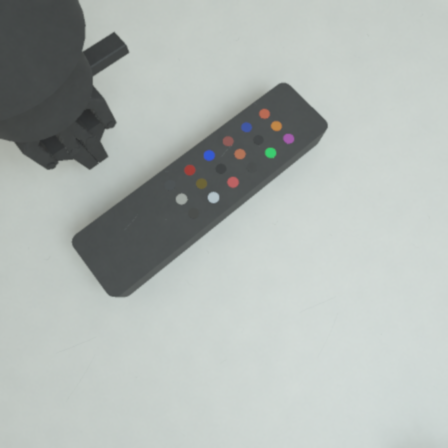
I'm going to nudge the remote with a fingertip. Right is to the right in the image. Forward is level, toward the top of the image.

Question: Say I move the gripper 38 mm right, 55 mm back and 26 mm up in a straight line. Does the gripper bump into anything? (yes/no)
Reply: no
